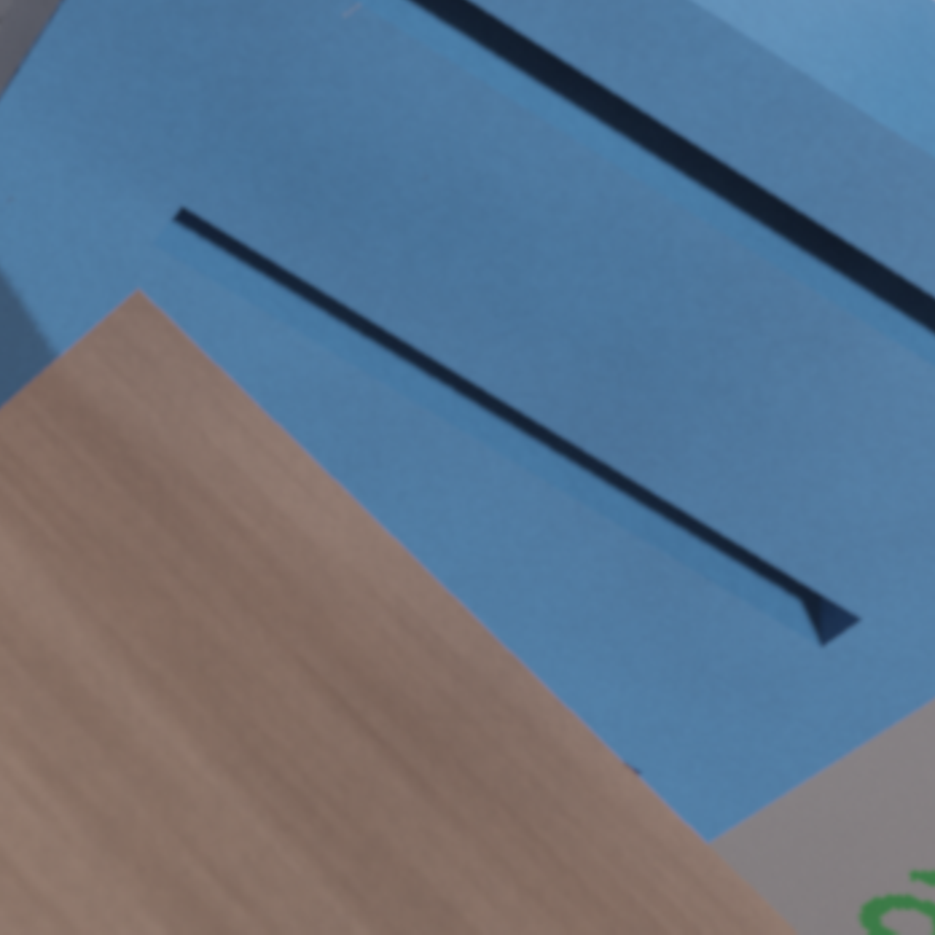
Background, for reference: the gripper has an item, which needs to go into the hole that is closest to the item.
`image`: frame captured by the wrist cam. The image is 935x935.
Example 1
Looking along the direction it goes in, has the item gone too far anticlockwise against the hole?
No

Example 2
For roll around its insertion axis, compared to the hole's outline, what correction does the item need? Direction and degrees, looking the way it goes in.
Counterclockwise 3°

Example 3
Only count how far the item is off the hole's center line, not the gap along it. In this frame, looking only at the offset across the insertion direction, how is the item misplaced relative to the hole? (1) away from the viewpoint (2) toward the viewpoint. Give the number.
2

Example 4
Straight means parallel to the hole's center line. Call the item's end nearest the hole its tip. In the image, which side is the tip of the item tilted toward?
Right

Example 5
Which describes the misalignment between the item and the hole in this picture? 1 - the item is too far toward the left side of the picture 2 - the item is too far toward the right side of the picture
1

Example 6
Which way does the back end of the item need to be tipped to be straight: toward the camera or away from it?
The back end needs to be tipped away from the camera.

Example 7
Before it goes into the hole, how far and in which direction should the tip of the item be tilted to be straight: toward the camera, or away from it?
17° toward the camera

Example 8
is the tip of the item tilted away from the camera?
yes
